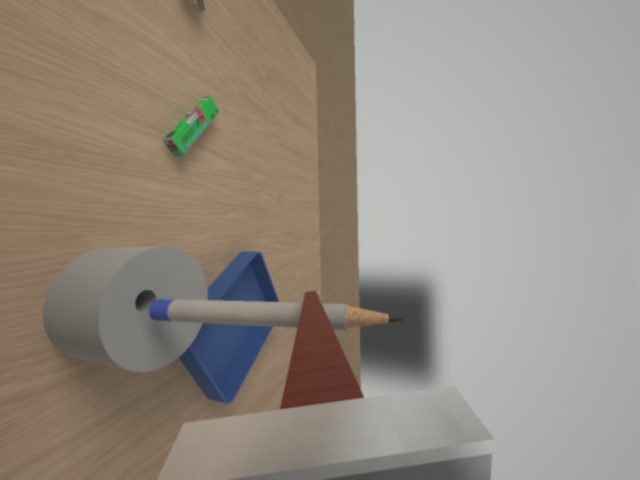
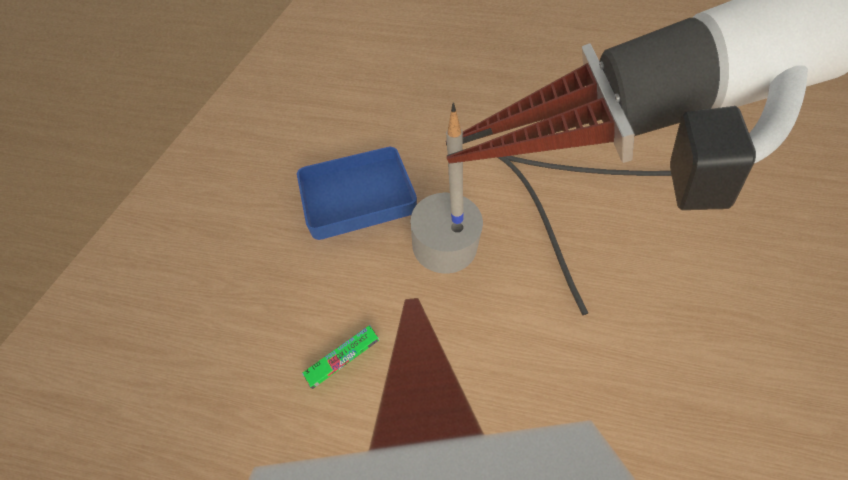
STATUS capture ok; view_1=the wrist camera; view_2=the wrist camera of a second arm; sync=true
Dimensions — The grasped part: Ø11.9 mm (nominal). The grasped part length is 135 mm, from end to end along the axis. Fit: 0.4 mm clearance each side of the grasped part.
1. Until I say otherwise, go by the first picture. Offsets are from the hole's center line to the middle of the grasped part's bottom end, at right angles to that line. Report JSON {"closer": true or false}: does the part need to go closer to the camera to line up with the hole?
{"closer": true}
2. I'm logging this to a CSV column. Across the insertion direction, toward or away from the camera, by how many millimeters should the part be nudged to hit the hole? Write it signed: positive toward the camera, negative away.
2.5
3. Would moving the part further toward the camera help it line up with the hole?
Yes
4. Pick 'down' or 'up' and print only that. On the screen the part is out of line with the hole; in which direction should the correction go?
up
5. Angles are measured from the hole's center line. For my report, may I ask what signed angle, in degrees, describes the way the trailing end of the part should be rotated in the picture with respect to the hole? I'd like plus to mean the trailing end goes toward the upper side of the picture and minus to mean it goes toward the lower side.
-3°
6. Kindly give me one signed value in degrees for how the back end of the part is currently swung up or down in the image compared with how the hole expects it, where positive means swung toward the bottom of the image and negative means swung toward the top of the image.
-3°
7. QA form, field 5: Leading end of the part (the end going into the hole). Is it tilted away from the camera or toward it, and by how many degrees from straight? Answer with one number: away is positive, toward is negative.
-5°
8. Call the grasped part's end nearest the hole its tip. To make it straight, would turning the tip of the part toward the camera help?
No
